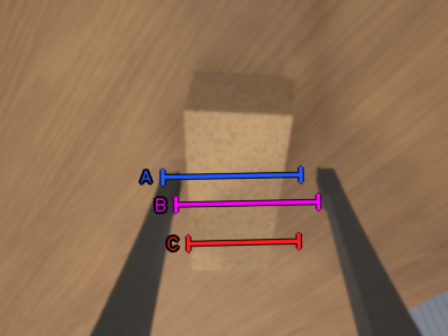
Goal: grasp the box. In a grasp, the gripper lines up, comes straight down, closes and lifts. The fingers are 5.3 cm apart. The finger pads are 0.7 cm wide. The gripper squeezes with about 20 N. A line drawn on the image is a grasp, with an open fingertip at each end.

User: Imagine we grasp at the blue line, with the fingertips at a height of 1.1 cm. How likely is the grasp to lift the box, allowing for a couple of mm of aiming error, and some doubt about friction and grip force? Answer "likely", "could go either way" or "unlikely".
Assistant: likely
